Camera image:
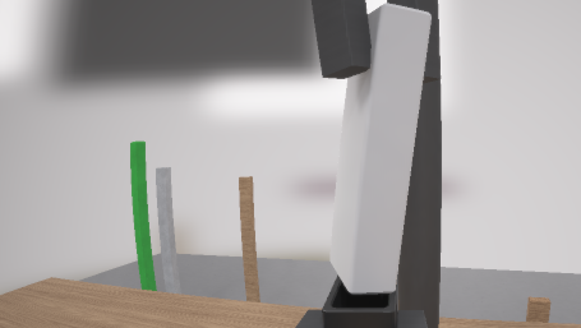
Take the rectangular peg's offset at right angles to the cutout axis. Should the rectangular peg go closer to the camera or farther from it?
Closer
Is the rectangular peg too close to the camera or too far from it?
Too far
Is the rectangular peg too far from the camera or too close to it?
Too far from the camera, by 6 mm.
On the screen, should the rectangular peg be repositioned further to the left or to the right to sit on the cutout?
It should be repositioned further to the right.
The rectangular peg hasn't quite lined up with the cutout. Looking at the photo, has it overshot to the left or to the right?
It has overshot to the left.
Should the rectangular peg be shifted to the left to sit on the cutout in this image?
No
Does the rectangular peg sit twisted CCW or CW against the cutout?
It sits twisted 22.4° CCW.
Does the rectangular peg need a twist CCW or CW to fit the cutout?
It needs a 22.4° twist CW.
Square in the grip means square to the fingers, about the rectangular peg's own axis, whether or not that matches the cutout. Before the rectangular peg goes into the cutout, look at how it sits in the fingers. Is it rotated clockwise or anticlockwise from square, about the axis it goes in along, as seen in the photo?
It's rotated clockwise from square.
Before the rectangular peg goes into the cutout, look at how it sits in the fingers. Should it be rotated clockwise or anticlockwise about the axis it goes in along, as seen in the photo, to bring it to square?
It should be rotated anticlockwise.
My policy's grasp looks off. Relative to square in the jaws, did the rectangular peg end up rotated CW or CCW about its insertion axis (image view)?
CW
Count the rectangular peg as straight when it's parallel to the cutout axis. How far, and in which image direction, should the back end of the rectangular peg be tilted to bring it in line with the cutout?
7.3° to the left
